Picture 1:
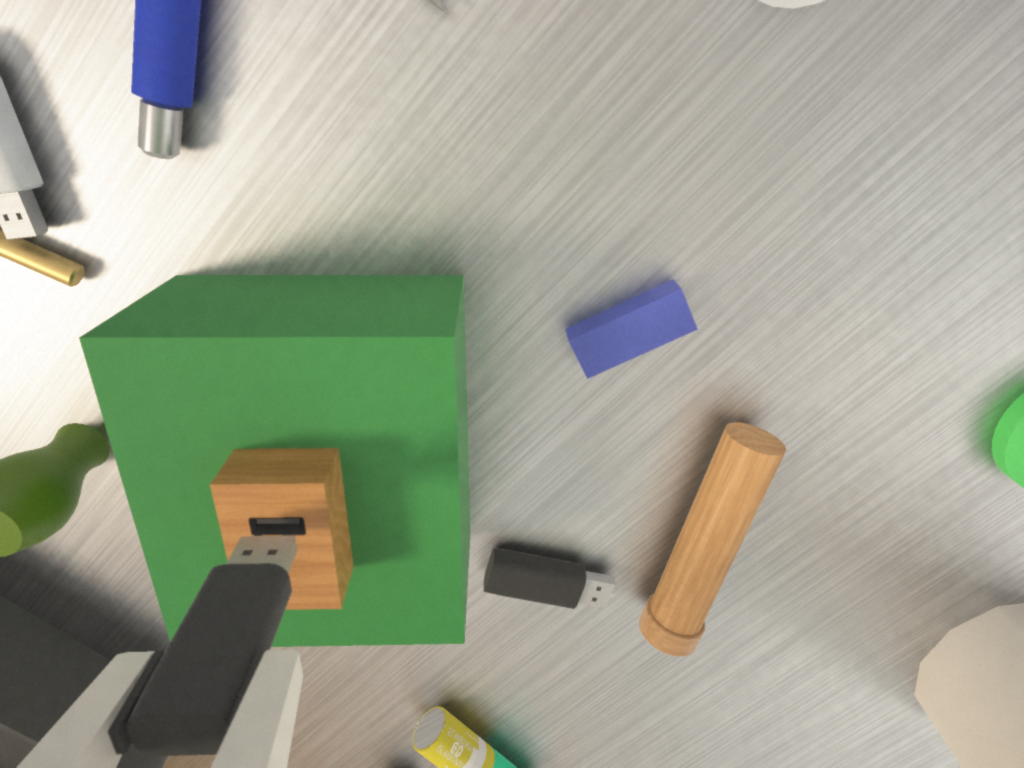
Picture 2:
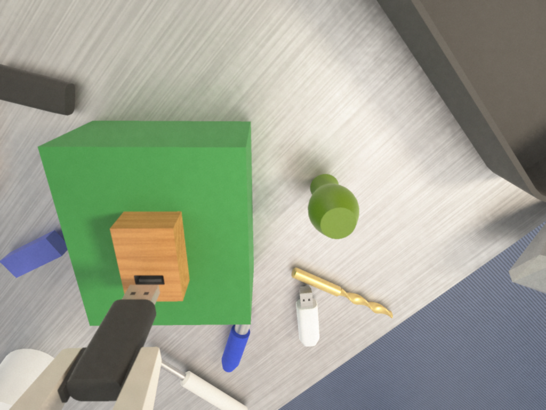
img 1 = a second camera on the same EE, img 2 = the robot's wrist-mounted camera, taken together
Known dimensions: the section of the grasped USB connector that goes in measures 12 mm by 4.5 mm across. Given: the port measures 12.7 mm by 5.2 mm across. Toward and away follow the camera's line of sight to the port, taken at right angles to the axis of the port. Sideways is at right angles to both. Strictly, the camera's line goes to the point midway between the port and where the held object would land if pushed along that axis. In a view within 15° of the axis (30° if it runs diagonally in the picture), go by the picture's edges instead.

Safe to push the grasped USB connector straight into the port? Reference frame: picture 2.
Yes. It's lined up and straight, so slide it straight in.
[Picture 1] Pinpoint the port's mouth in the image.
x=277, y=526
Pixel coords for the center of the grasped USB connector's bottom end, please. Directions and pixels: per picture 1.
x=269, y=543
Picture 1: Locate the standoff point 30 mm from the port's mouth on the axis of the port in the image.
x=229, y=626
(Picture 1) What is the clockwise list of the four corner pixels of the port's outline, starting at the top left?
x=247, y=517, x=303, y=517, x=306, y=535, x=251, y=535
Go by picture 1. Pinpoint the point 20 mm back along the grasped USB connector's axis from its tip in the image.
x=238, y=610
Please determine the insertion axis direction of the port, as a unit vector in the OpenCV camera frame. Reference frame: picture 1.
[-0.03, -0.43, 0.90]
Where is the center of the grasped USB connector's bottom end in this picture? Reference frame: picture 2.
x=145, y=288
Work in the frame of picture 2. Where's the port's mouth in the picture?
x=149, y=280
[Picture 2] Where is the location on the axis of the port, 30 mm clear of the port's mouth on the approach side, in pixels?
x=123, y=333
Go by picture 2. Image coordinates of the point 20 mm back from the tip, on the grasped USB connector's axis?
x=127, y=324
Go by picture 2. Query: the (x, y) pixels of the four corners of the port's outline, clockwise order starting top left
x=133, y=275, x=163, y=275, x=164, y=284, x=135, y=285
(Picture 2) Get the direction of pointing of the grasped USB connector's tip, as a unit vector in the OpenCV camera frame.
[-0.02, -0.43, 0.90]
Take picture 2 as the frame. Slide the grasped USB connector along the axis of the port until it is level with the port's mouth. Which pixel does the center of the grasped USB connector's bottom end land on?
x=149, y=279
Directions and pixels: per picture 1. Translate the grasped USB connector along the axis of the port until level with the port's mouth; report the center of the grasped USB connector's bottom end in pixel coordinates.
x=277, y=526
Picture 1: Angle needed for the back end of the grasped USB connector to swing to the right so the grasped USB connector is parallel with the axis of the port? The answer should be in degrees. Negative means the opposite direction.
0
